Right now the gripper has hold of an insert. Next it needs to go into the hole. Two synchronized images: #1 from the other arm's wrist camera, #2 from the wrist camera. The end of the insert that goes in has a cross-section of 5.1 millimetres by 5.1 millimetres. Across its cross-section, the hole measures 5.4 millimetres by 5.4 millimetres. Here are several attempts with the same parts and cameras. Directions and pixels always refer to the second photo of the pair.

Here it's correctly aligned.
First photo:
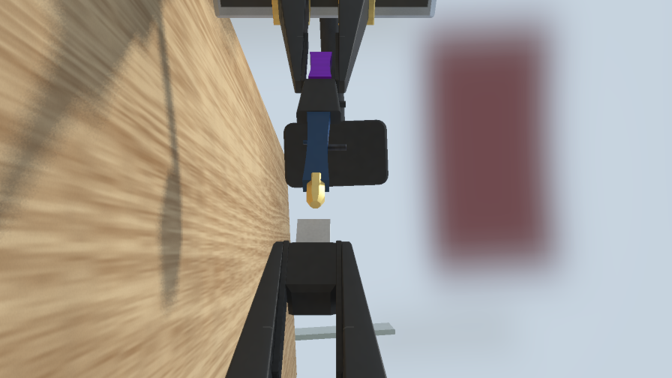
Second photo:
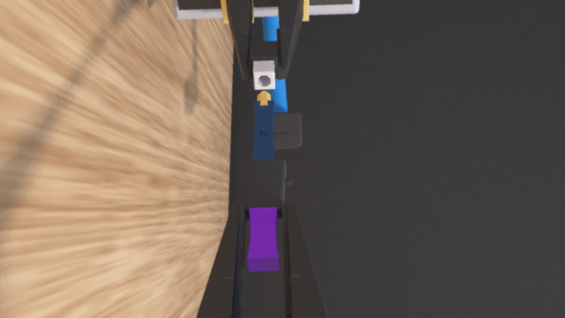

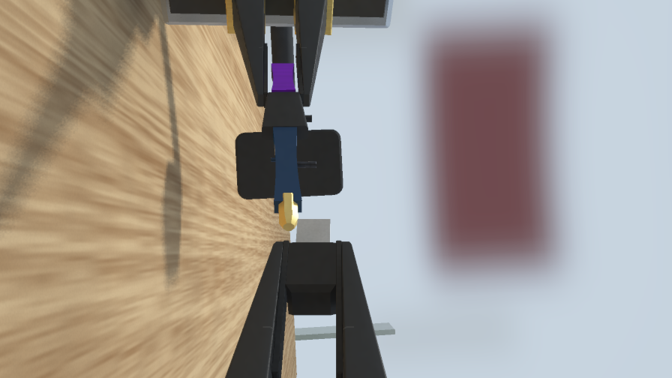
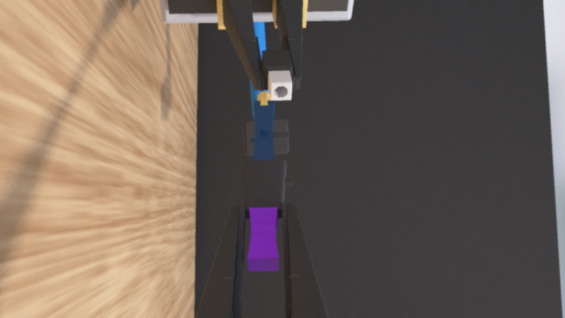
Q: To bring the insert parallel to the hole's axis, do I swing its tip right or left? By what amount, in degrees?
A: left, 5.1°
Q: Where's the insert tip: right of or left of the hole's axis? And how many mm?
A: left, 7 mm
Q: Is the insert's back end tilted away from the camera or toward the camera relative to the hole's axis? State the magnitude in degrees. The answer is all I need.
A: toward, 1.0°
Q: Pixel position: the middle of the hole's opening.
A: (281, 91)
